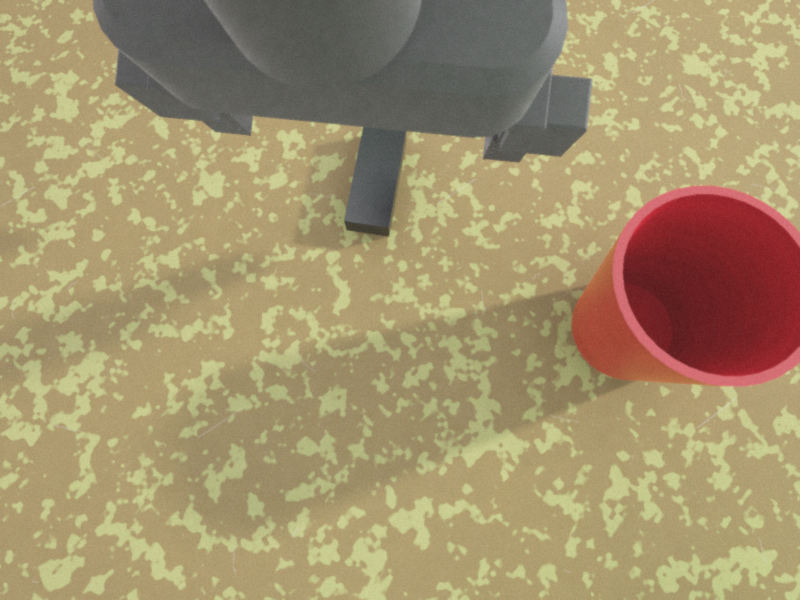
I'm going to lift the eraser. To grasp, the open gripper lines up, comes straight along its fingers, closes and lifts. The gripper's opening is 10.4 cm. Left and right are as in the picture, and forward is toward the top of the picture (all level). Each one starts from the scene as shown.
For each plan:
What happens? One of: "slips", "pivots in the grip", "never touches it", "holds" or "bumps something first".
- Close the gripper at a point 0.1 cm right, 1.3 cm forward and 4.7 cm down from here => holds
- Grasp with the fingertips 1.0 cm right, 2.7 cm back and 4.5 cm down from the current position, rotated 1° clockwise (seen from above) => slips
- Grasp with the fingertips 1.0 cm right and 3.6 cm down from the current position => never touches it
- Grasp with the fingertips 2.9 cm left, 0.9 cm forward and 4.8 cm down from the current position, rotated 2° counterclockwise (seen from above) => holds
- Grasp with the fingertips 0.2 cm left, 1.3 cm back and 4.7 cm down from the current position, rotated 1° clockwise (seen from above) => holds
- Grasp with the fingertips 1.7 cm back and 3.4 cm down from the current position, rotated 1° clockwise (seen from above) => never touches it
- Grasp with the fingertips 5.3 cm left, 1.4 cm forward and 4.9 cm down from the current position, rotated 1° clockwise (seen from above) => bumps something first
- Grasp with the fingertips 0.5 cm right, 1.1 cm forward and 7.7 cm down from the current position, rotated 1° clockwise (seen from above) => bumps something first
